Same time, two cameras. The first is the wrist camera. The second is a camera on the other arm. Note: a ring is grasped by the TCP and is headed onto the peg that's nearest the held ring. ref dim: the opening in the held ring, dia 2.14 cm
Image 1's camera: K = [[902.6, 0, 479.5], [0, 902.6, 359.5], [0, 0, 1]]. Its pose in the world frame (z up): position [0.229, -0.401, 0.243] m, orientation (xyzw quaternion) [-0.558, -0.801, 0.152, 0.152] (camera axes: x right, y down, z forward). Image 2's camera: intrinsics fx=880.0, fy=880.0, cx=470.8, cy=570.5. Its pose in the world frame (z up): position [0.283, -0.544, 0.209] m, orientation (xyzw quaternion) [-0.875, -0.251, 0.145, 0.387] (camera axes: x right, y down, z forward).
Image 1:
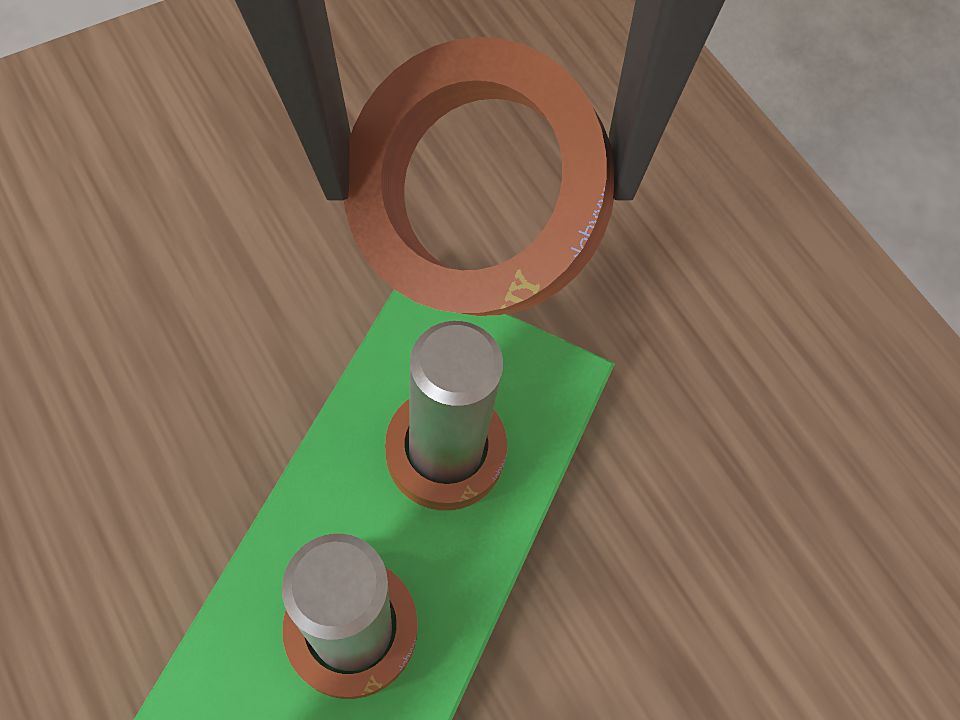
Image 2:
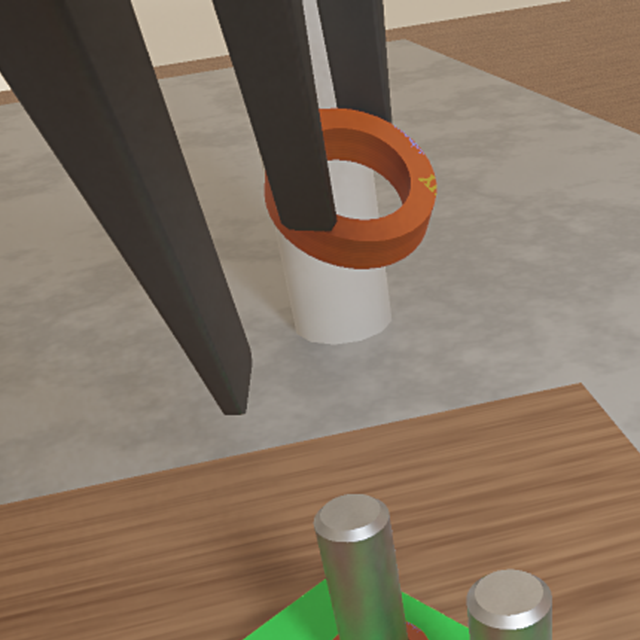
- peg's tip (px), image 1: (457, 358)
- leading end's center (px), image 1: (487, 187)
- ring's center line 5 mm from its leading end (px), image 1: (475, 179)
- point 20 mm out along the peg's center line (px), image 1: (462, 312)
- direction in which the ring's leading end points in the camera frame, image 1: [0.28, 0.00, 0.96]
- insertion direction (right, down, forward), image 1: [-0.07, 0.41, 0.91]
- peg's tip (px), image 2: (350, 511)
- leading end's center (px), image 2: (348, 203)
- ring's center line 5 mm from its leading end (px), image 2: (351, 183)
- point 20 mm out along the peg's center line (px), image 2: (337, 444)
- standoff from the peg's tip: 75.4 mm
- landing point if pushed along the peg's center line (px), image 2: (394, 517)
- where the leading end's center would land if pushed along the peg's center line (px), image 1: (455, 412)
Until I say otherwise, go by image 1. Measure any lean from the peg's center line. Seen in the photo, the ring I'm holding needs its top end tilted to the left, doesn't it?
No
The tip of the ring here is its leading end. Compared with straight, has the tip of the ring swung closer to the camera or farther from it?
farther
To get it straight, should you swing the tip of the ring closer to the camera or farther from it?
closer
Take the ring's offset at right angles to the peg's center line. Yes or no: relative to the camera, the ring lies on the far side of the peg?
No
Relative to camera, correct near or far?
Far
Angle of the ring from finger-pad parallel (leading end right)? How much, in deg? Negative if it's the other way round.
+16
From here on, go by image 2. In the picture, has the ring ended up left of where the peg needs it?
No
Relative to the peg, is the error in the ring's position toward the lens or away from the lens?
Toward the lens
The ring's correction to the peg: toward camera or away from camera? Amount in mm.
Away from camera, 5.0 mm.
